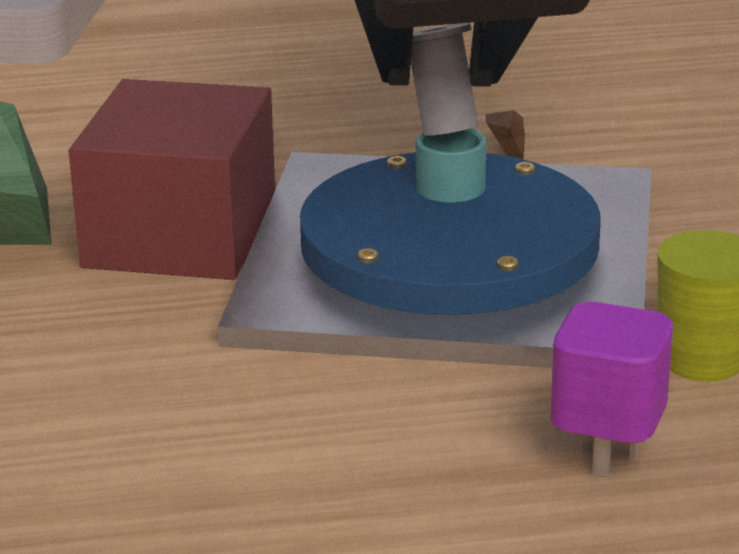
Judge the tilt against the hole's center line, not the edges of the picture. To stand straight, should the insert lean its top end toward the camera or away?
toward
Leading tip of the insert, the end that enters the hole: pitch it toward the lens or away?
Away
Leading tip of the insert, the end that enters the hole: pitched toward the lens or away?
Toward the lens
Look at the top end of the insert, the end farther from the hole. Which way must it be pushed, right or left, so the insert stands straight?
Right
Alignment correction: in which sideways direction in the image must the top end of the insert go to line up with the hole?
Right
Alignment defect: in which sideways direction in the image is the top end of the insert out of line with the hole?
Left
